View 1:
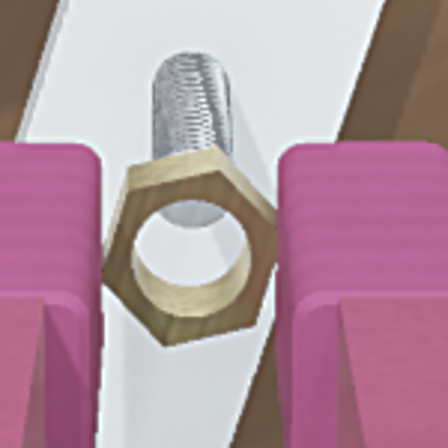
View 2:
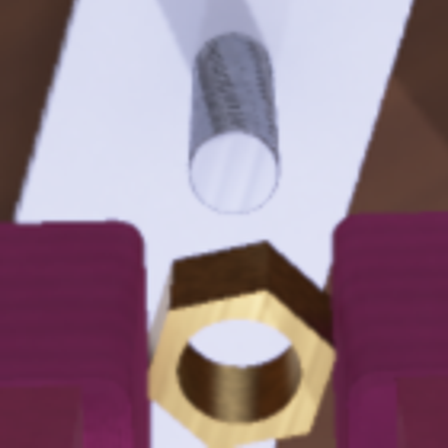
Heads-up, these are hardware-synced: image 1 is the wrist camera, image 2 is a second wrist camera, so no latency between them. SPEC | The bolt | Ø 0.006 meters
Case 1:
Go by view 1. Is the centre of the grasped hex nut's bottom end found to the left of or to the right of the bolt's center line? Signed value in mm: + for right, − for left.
-0.2

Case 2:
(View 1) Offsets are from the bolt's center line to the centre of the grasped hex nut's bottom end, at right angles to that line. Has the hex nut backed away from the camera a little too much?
No

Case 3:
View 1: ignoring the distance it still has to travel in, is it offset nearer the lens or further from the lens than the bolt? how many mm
nearer the lens, 3.4 mm

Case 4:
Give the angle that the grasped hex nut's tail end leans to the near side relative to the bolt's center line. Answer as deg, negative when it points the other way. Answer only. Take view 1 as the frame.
9

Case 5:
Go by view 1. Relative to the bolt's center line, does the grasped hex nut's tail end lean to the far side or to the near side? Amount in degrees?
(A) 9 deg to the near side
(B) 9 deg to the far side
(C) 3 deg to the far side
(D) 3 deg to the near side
A
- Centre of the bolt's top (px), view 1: (192, 190)
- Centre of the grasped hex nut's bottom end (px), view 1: (189, 229)
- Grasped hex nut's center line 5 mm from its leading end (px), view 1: (191, 258)
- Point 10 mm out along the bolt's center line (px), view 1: (193, 264)
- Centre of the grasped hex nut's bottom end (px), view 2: (240, 315)
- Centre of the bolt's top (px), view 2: (234, 173)
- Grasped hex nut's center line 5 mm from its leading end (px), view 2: (239, 371)
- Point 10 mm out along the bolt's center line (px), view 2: (234, 244)
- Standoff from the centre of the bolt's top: 12.0 mm
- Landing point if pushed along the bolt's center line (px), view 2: (239, 223)
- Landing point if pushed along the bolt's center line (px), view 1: (188, 143)

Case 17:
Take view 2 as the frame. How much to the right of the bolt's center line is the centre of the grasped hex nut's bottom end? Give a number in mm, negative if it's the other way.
0.3
